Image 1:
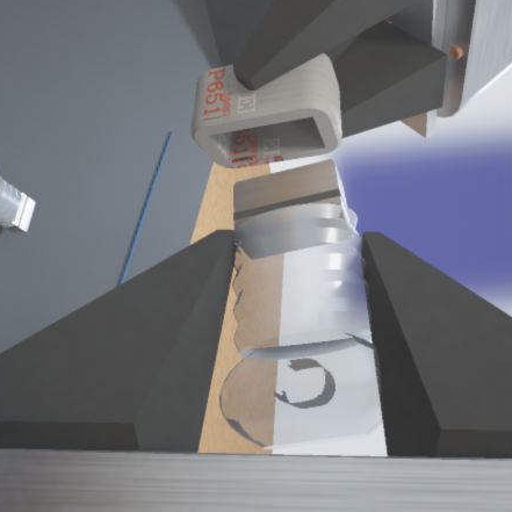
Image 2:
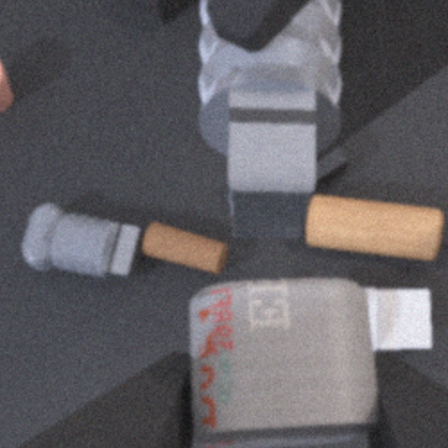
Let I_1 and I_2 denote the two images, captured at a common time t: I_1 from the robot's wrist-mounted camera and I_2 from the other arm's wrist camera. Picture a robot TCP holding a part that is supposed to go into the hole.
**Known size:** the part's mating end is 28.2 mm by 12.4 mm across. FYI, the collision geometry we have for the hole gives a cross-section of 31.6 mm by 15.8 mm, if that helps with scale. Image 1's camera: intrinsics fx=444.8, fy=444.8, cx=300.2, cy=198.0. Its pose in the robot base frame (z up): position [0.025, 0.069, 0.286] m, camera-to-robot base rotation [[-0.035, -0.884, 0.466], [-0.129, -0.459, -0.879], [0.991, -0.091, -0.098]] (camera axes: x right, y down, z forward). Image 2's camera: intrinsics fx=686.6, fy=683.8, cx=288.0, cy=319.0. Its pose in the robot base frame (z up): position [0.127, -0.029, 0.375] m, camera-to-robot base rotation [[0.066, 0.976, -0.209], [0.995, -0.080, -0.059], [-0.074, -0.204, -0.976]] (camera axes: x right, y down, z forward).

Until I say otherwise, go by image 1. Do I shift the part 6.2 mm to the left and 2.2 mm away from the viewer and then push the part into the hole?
Not yet. Tilt the part's rear end 5° to the left and 5° away from the viewer, pivoting on its leading end. Then make that move, and guide it straight in.
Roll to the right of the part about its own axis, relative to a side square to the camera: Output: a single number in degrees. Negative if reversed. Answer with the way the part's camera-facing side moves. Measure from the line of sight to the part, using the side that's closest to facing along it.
-13
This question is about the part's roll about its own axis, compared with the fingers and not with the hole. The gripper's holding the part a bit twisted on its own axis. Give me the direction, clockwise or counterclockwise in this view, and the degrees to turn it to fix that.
Clockwise, 15°
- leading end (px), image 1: (288, 182)
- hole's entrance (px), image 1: (268, 141)
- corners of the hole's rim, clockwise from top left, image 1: (207, 135), (313, 116), (326, 147), (230, 163)
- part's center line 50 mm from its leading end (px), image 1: (308, 369)
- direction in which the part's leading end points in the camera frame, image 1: [-0.10, -0.84, 0.54]
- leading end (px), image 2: (269, 217)
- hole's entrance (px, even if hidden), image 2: (272, 315)
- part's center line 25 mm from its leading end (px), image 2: (270, 71)
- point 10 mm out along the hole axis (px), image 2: (268, 258)
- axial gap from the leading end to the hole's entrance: 14.9 mm
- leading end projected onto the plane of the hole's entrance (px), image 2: (274, 305)
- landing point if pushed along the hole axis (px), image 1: (289, 138)
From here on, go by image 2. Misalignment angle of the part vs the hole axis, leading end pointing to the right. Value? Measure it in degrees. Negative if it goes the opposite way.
-4
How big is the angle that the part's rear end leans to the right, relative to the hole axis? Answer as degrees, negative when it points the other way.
4
